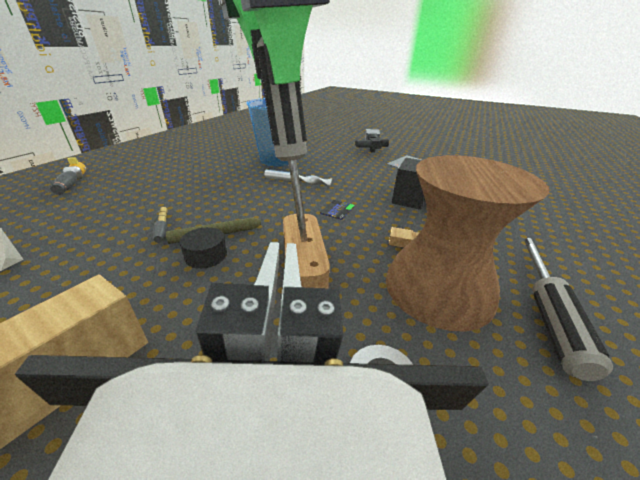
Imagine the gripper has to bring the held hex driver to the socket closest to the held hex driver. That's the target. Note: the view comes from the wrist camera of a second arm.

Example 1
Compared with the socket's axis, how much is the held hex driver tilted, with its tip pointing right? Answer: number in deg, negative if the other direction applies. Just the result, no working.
8
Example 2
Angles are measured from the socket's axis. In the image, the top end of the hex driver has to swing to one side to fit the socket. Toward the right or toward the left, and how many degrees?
Toward the right, 8°
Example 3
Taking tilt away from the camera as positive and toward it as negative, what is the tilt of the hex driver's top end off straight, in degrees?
+11°
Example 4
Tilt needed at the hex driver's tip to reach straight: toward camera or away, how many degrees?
Away, 11°
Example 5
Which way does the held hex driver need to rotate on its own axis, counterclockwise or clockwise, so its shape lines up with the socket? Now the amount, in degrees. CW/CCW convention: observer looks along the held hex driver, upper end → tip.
Can't tell exactly from this view: somewhere between 19 deg clockwise and 36 deg counterclockwise. A closer look or another angle would help.
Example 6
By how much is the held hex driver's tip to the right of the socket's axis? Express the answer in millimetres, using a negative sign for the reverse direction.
-3.3
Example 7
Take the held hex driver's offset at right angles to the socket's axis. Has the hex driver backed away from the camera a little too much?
No
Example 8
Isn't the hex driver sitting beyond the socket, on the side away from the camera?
No
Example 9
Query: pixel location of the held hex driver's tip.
(304, 240)
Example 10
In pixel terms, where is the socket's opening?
(308, 239)
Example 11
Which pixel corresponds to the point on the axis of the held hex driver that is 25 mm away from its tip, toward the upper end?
(299, 207)
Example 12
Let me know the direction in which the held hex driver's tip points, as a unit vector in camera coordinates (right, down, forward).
[0.11, 0.91, 0.40]
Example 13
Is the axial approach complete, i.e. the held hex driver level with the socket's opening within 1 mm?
Yes
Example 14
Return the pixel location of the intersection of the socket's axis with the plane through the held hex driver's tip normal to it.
(308, 238)
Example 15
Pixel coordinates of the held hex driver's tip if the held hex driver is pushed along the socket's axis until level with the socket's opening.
(304, 241)
